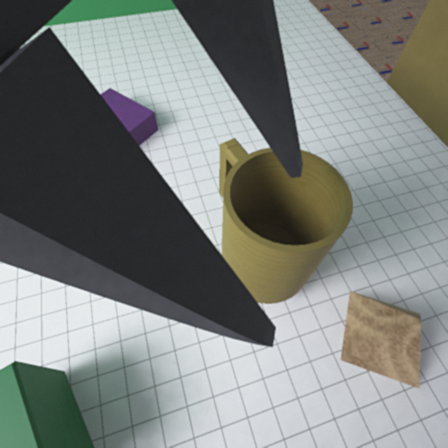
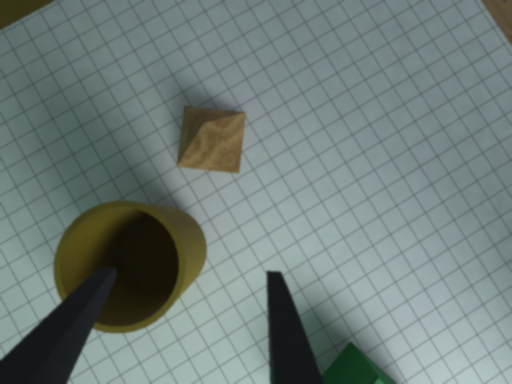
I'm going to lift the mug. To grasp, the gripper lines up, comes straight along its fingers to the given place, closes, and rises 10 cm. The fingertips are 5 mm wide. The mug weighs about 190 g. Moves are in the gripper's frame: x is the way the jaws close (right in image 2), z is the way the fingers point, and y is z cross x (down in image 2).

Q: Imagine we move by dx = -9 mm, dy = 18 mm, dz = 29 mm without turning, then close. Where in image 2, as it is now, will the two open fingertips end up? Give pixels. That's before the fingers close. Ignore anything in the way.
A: (123, 262) and (247, 265)

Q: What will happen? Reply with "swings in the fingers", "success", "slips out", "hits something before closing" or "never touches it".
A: success
